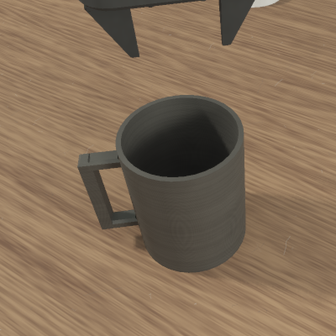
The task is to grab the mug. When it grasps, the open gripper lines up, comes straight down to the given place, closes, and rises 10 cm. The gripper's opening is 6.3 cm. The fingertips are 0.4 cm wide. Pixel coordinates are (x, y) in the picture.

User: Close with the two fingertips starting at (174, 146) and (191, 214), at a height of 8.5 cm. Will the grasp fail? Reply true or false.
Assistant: false
